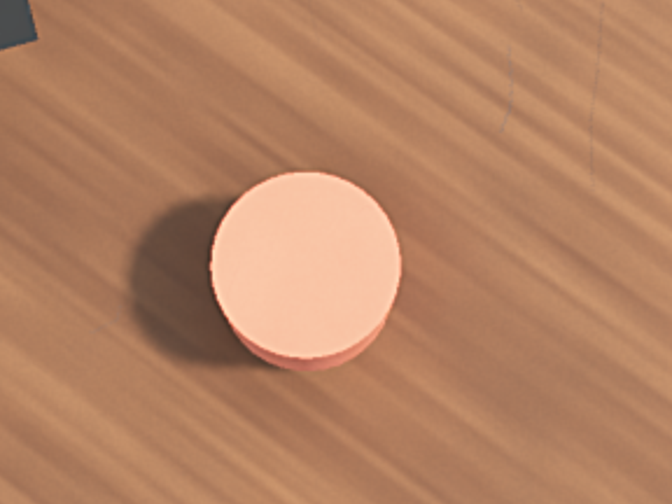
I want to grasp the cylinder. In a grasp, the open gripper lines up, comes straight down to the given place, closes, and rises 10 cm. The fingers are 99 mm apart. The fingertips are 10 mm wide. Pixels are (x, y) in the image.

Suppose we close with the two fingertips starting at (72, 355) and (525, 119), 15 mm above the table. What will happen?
It's held firmly, and lifts cleanly.
